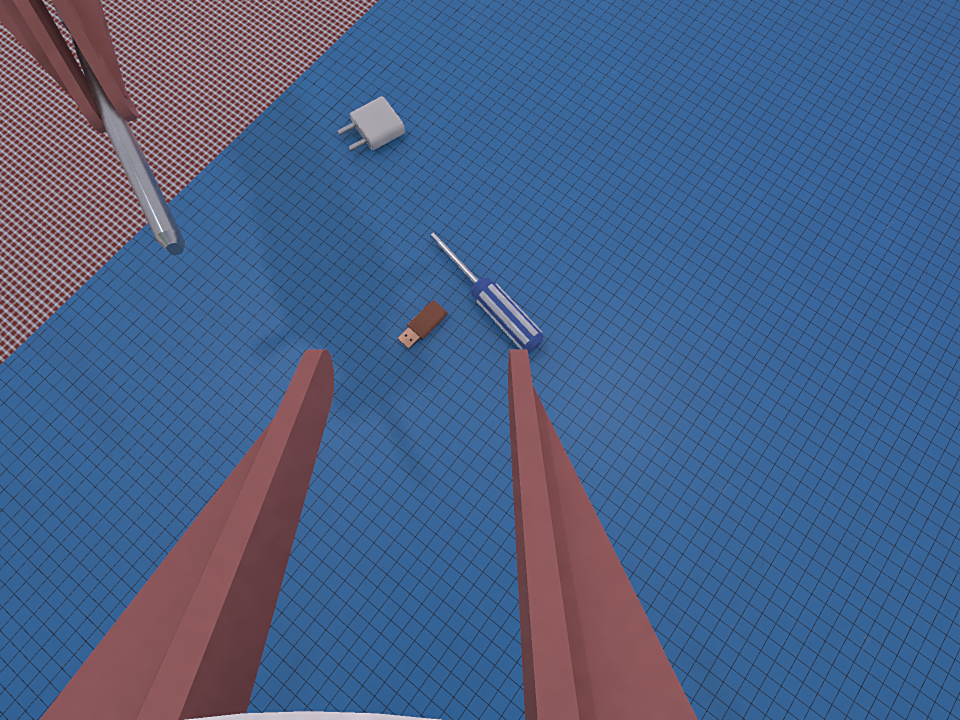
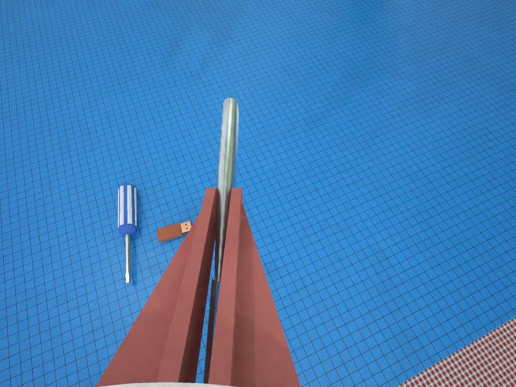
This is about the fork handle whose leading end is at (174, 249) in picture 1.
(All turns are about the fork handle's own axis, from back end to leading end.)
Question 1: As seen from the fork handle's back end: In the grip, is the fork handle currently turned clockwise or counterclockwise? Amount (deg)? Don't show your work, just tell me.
Counterclockwise, 5 deg
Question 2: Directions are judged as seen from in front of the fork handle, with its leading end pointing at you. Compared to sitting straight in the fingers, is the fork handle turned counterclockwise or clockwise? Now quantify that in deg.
Clockwise, 5 deg
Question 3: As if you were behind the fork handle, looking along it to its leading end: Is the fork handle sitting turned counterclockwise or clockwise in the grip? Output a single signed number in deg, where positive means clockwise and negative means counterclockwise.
-5
